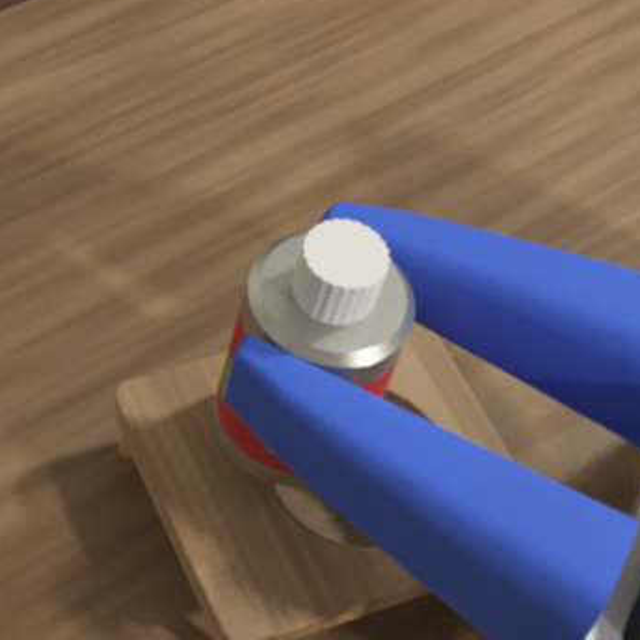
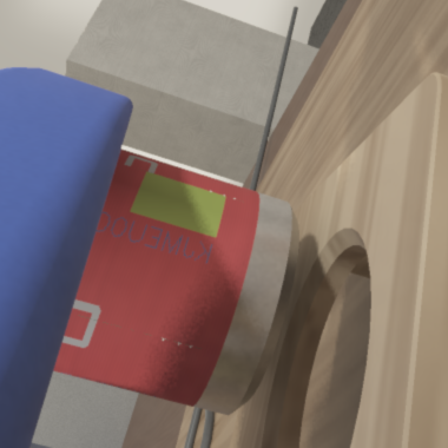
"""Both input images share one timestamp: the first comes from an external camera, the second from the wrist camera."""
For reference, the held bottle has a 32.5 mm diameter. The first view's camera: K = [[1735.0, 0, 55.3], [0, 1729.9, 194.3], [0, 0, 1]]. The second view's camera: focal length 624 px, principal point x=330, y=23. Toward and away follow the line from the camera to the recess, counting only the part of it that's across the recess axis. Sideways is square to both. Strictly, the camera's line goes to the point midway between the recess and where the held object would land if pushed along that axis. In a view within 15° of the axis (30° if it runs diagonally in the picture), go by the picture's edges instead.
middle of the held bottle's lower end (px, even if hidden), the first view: x=286, y=424
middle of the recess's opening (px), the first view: x=358, y=463
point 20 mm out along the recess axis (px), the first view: x=378, y=414
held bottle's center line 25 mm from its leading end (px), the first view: x=308, y=361
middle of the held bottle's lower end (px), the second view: x=268, y=303
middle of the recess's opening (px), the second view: x=309, y=381
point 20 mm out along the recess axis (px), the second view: x=169, y=343
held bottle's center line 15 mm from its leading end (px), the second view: x=179, y=278
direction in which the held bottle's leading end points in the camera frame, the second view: [0.93, 0.34, 0.16]
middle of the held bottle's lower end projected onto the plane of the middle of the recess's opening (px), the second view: x=299, y=312
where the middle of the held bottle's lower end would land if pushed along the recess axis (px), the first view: x=282, y=437

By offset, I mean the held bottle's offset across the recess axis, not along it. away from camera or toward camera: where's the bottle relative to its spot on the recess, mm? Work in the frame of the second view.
away from camera, 14.8 mm

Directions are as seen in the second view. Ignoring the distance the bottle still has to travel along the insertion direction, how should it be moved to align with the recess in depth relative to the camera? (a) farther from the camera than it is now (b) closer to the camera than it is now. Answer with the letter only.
b
